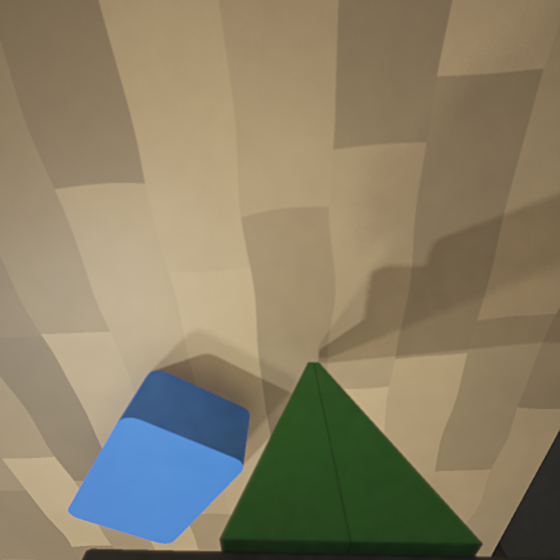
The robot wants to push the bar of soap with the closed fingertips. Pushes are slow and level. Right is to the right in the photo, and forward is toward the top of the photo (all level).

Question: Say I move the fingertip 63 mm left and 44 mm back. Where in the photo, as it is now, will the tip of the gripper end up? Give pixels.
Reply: (182, 434)

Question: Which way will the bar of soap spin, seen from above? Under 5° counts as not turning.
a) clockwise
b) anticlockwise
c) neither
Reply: c

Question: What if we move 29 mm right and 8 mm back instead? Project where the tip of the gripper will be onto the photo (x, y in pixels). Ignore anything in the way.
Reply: (377, 383)

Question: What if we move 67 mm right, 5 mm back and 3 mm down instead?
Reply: (465, 372)

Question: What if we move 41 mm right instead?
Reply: (409, 368)

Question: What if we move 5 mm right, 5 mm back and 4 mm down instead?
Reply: (323, 370)
